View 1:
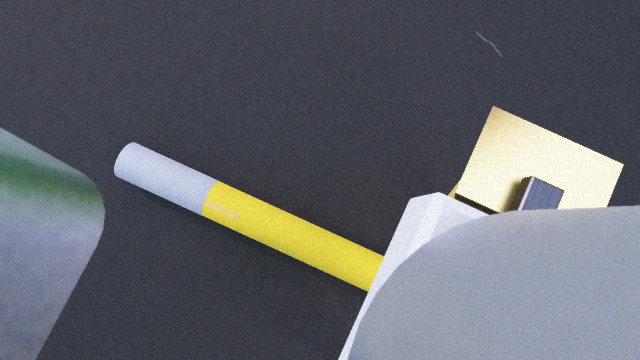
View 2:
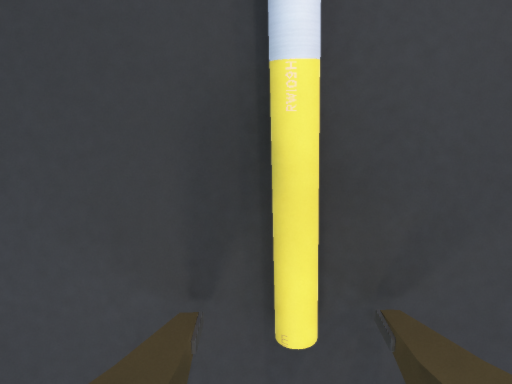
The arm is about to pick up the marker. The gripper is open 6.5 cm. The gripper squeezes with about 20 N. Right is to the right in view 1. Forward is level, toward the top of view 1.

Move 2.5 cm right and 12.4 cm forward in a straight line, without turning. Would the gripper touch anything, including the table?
Yes
